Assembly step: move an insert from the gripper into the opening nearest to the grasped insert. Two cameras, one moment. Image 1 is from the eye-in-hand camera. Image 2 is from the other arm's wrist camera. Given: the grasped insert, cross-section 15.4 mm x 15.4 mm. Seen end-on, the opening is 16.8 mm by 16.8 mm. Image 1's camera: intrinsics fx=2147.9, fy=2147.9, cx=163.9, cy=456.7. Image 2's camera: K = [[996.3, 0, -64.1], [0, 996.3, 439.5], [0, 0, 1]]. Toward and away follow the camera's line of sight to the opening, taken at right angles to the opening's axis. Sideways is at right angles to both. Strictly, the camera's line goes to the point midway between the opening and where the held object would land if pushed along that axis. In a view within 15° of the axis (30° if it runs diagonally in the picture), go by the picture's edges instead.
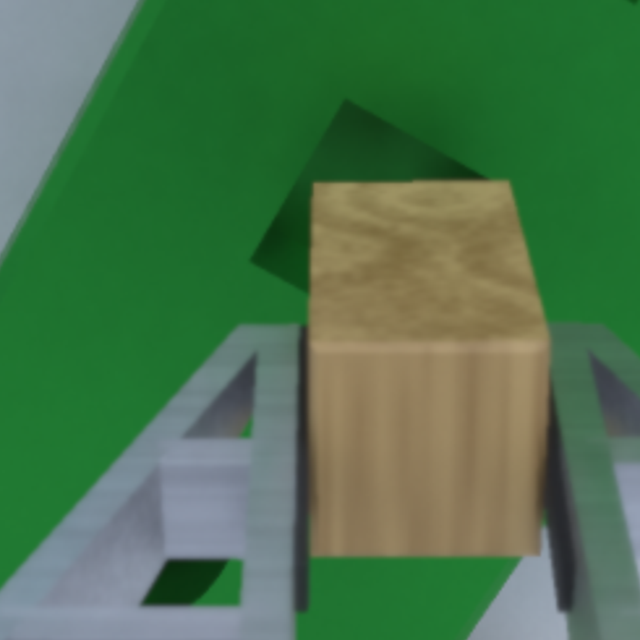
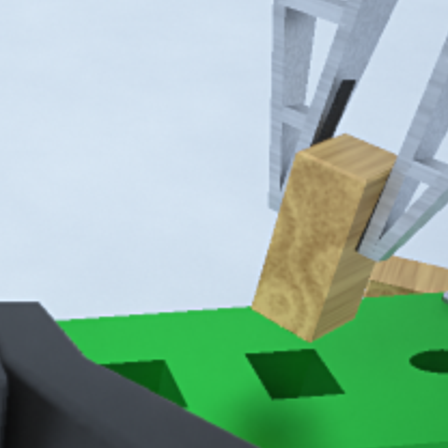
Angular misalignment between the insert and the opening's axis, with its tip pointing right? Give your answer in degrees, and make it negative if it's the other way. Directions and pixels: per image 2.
-2
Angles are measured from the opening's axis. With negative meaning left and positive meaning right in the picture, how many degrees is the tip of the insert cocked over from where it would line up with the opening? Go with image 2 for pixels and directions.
-2°
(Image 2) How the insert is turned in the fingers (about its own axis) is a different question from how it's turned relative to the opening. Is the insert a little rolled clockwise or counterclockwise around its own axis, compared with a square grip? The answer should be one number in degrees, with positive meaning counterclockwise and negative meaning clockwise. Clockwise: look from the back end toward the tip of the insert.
0
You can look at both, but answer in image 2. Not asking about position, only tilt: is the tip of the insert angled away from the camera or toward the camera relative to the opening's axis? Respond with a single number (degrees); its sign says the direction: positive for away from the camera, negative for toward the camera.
-1
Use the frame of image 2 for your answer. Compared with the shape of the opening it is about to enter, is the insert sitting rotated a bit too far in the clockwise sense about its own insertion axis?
No
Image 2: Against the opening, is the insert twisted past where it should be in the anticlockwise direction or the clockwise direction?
anticlockwise
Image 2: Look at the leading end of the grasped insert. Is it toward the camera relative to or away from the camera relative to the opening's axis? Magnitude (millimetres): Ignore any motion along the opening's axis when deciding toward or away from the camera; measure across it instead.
0 mm
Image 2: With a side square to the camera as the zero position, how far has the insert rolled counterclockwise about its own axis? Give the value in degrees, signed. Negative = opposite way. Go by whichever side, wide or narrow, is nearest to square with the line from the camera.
-27
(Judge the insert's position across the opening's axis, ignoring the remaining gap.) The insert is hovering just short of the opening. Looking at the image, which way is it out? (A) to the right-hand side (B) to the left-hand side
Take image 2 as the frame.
B
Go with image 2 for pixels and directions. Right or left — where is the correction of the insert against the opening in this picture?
Right
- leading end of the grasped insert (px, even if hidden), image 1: (409, 272)
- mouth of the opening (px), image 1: (379, 227)
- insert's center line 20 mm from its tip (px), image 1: (418, 362)
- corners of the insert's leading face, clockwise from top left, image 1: (319, 187), (501, 185), (495, 354), (320, 355)
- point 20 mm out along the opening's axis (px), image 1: (388, 297)
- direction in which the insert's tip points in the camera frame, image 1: [0.07, -0.41, 0.91]
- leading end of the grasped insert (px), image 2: (301, 315)
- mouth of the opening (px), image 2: (293, 373)
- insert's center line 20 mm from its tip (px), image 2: (329, 232)
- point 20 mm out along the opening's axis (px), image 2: (316, 297)
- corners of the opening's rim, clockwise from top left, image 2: (244, 353), (314, 348), (345, 393), (271, 400)
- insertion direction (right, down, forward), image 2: [0.00, 0.75, 0.66]
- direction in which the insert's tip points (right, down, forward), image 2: [-0.04, 0.75, 0.66]
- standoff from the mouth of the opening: 15 mm
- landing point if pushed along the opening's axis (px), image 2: (285, 370)
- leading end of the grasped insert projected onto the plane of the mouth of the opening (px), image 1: (400, 221)
